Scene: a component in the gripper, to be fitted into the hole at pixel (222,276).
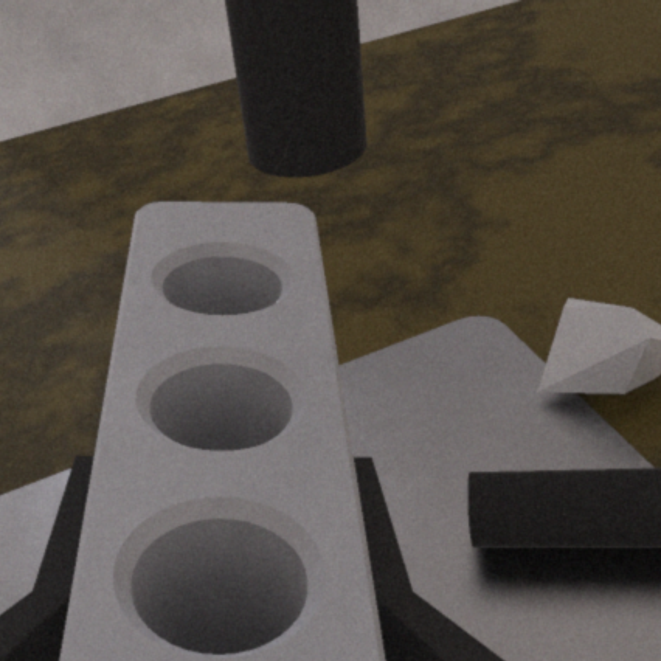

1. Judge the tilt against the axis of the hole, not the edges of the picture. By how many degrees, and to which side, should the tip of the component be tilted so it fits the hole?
8.9° to the left

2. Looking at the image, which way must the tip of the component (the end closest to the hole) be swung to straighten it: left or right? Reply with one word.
left

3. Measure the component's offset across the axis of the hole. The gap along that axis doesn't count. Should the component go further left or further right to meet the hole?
left

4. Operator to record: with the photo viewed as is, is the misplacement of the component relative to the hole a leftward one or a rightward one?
Rightward

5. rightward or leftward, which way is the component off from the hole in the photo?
rightward

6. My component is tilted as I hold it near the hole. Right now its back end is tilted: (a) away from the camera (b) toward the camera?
b

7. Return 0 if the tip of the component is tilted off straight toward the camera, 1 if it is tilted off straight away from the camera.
1

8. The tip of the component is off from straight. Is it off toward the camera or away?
away
